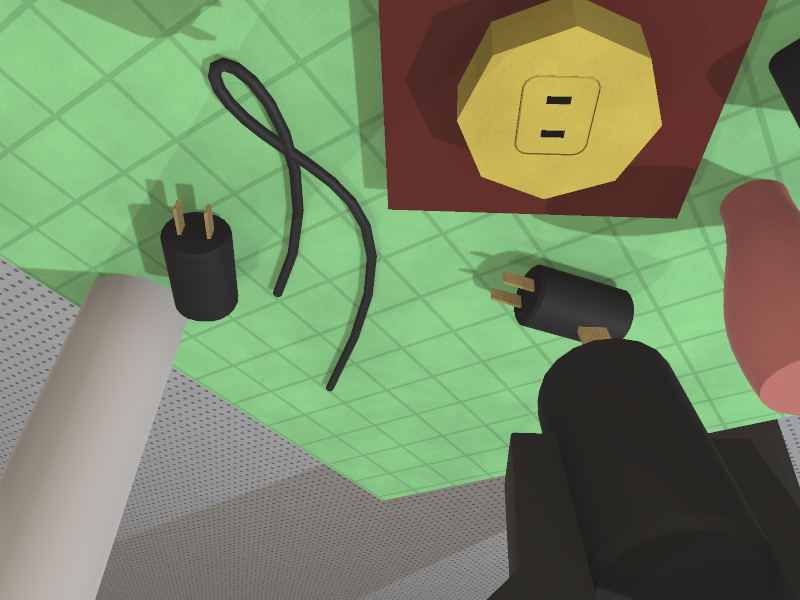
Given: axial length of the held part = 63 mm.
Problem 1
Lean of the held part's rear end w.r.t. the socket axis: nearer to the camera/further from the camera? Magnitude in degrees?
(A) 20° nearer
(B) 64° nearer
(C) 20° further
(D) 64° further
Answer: A

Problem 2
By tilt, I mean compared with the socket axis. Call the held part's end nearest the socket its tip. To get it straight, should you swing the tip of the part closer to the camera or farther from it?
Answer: closer

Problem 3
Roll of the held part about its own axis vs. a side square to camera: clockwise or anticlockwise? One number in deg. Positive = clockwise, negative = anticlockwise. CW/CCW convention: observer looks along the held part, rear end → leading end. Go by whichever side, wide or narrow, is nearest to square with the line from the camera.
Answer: 26

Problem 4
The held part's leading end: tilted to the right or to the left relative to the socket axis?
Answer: Left

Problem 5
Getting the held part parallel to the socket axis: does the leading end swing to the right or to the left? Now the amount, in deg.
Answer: Right, 8°
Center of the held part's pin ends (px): (587, 351)
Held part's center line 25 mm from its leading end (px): (614, 423)
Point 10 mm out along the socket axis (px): (558, 136)
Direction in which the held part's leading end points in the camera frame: [0.02, -0.50, 0.87]

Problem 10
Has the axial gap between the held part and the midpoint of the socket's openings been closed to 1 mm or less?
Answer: No
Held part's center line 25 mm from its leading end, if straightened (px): (600, 450)
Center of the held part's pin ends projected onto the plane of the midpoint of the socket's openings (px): (555, 118)
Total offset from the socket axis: 0.2 mm
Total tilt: 21°
